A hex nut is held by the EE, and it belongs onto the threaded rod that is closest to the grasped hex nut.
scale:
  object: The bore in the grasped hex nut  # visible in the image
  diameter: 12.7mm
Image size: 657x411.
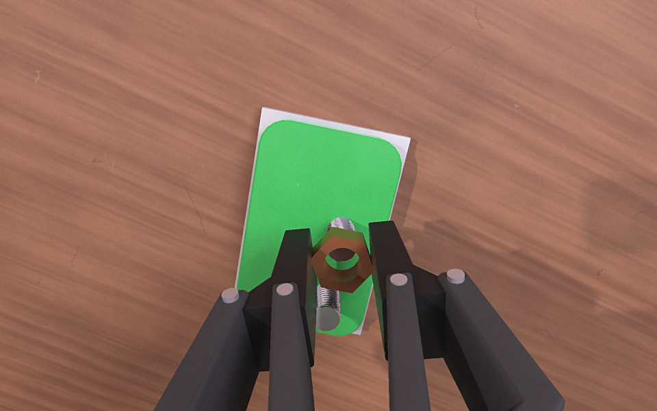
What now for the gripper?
It's lined up and straight, so push it straight on.
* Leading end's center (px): [342, 253]
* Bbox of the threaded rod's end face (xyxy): [326, 233, 356, 262]
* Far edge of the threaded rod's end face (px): [342, 262]
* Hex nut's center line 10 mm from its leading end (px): [342, 265]
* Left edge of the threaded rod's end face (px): [326, 248]
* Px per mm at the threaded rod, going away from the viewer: 2.5
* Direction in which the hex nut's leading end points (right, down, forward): [0.02, -0.28, 0.96]
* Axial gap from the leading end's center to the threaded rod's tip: 6.4 mm
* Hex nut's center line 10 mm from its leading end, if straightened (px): [342, 265]
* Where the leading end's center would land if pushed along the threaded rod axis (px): [341, 247]
